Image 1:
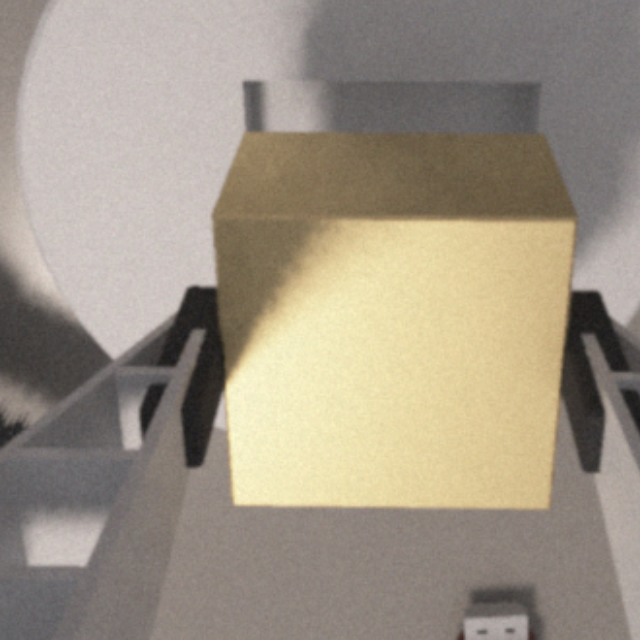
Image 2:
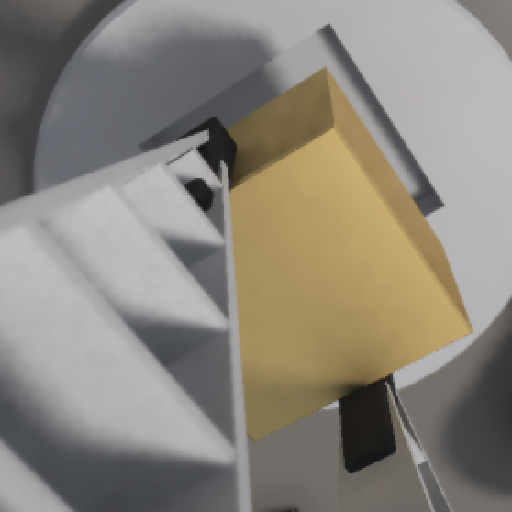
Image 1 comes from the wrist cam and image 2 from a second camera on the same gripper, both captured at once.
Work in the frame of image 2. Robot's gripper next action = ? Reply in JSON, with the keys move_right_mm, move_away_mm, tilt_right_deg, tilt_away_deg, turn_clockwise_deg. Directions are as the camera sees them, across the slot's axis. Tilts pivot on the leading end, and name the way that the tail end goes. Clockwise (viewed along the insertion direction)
{"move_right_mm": 0.7, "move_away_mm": 0.1, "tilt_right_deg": 0, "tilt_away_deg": 0, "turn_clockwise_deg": 0}
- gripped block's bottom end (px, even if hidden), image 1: [392, 265]
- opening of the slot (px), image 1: [390, 217]
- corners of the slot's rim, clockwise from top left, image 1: [242, 80], [540, 82], [522, 340], [256, 337]
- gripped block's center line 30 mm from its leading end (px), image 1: [392, 366]
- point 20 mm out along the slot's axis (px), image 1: [389, 268]
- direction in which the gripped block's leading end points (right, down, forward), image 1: [0.02, -0.42, 0.91]
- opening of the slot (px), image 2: [293, 176]
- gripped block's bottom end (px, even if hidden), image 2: [290, 215]
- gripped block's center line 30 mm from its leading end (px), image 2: [290, 294]
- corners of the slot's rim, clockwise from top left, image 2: [137, 145], [329, 23], [445, 205], [262, 306]
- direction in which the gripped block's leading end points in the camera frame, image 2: [0.02, -0.42, 0.91]
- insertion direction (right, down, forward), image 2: [0.02, -0.42, 0.91]
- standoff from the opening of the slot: 20.2 mm
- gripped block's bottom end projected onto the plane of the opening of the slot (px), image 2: [290, 175]
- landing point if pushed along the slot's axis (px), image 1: [392, 214]
